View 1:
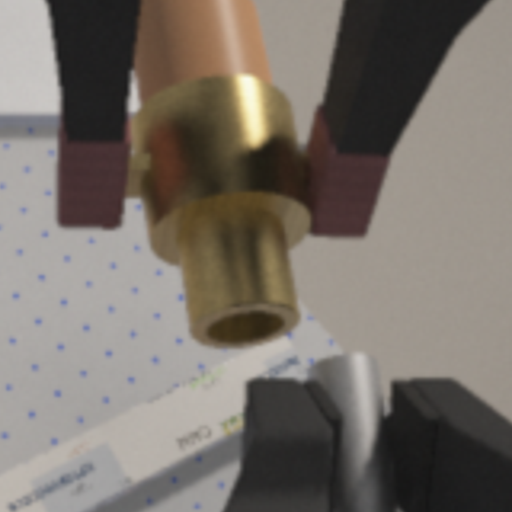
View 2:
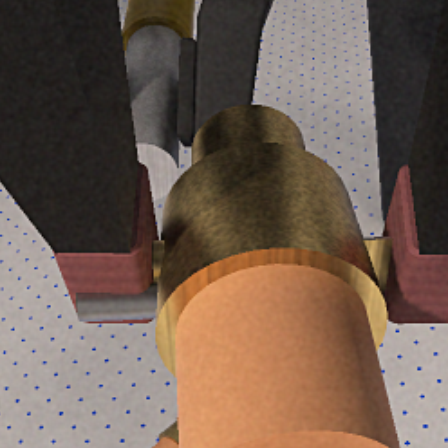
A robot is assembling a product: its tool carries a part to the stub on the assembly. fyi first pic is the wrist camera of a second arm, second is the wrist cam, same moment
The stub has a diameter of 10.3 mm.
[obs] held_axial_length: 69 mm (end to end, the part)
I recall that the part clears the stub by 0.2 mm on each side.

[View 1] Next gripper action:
Tilt the part's back end 2° right, pivoting on its leading end. Shift the part 12 mm right and 10 mm away from the camera. Then guide it straight on.
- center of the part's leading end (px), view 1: (245, 327)
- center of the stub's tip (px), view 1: (342, 368)
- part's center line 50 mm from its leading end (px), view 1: (194, 31)
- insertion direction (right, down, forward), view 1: [0.04, 0.95, -0.31]
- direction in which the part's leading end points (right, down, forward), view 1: [0.08, 0.95, -0.30]
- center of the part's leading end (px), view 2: (247, 151)
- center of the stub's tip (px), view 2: (141, 173)
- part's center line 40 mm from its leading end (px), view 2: (280, 391)
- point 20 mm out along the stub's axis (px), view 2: (131, 272)
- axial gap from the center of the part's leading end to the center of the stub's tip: 4 mm
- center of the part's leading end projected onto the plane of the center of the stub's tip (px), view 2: (247, 135)
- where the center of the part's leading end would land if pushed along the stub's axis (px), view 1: (248, 352)
